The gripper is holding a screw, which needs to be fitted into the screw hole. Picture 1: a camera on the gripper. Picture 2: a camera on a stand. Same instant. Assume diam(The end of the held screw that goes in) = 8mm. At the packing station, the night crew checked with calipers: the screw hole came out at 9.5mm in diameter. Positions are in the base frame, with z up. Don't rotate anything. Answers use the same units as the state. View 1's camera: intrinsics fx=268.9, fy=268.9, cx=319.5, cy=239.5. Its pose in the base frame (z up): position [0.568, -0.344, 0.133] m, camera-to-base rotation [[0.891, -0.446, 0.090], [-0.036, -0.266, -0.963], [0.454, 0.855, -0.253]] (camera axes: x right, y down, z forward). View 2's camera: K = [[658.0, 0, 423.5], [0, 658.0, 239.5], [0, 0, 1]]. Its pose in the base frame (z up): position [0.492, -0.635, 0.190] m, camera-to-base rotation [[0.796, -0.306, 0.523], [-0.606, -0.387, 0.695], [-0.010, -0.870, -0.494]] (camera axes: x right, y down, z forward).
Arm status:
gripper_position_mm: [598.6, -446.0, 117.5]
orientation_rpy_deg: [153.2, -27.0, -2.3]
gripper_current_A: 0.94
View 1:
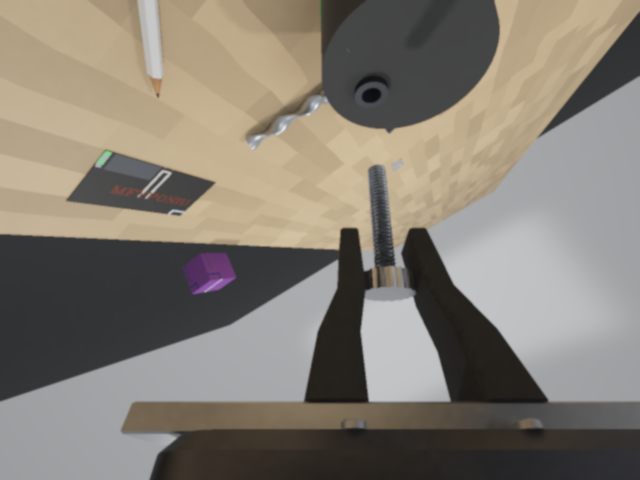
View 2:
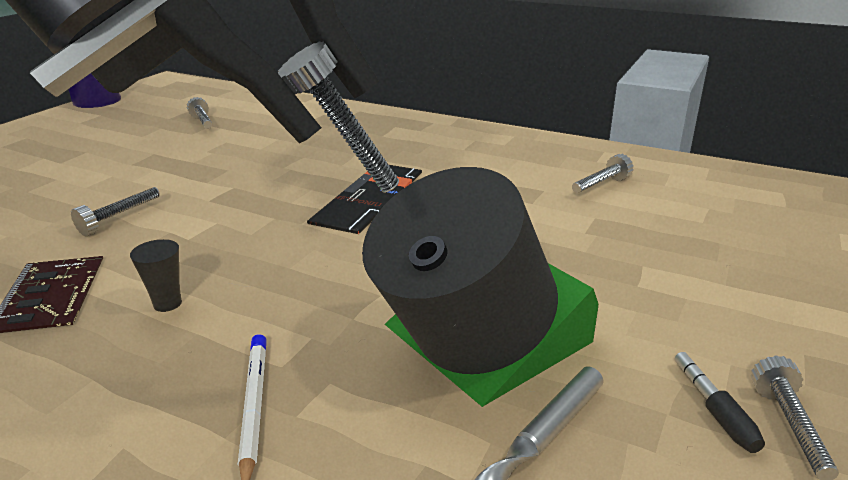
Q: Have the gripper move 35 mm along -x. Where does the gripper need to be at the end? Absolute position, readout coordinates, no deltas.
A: [563.6, -446.0, 117.5]
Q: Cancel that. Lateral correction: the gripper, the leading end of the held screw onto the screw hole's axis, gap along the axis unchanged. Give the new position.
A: [598.2, -444.8, 117.3]
